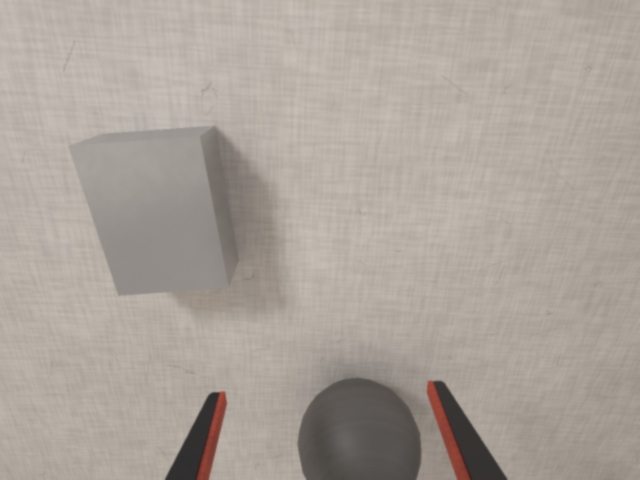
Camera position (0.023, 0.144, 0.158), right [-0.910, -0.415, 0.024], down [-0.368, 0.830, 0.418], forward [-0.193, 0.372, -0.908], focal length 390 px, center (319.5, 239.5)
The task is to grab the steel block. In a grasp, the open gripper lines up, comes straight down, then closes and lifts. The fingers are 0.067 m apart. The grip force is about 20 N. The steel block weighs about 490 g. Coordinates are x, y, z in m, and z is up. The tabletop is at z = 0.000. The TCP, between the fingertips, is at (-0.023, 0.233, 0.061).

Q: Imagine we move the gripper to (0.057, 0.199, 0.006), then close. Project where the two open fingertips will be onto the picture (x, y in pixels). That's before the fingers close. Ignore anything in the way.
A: (85, 166) and (257, 157)

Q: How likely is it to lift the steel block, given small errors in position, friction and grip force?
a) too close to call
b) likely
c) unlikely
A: b

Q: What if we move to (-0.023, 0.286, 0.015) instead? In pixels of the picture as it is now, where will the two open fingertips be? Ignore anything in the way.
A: (209, 396) and (346, 389)

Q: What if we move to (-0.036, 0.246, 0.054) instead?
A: (251, 418) and (433, 408)

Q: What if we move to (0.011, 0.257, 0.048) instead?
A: (125, 386) and (306, 376)

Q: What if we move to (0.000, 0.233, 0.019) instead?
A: (194, 304) and (354, 295)
